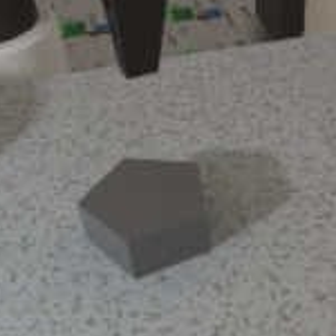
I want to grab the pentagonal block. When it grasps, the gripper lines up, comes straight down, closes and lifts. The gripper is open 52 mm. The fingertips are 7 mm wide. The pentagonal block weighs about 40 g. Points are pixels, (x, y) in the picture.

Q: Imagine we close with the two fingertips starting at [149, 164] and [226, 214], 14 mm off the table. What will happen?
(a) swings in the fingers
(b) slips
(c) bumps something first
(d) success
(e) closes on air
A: b
